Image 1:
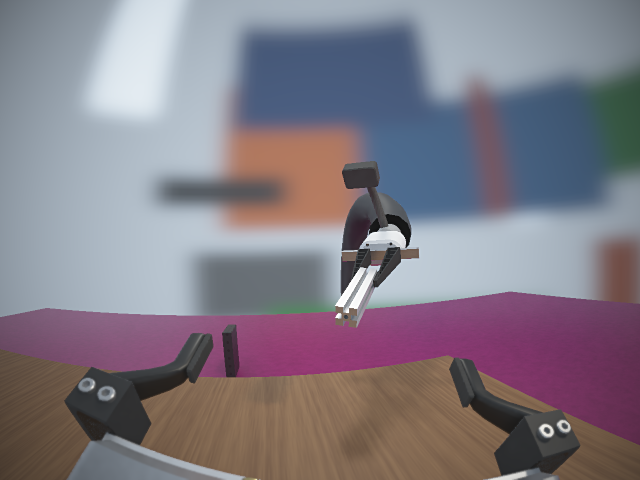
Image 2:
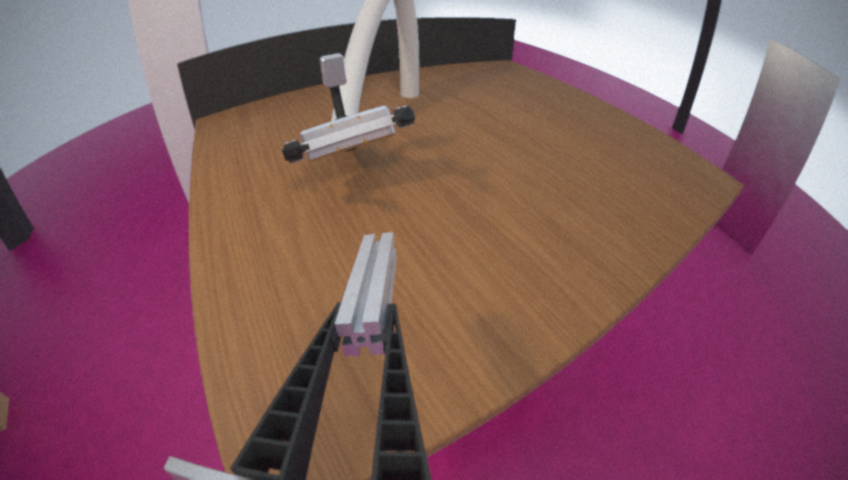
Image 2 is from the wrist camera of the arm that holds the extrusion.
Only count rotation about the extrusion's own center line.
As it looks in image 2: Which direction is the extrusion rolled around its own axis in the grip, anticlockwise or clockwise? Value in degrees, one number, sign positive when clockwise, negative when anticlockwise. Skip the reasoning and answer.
-7.1
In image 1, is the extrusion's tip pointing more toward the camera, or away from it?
toward
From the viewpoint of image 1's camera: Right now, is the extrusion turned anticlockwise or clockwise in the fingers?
clockwise
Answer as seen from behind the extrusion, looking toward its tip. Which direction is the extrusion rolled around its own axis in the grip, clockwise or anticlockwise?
anticlockwise
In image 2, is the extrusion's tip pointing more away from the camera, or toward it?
away
